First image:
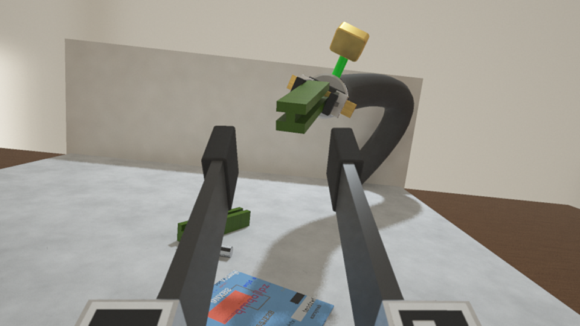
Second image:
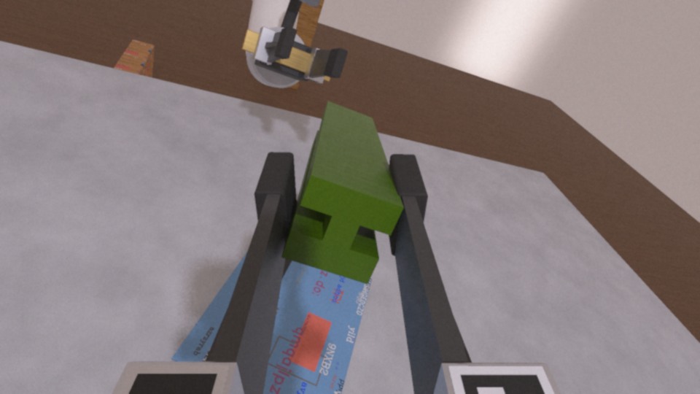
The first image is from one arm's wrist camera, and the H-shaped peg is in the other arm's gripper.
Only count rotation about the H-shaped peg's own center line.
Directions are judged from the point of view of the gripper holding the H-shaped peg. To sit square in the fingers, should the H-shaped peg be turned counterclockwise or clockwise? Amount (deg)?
Counterclockwise, 19.6°
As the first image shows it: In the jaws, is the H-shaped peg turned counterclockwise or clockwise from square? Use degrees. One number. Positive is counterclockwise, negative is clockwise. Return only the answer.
+19.6
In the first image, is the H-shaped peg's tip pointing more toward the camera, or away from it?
Toward
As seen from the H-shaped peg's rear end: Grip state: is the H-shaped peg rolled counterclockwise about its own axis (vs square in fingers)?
No
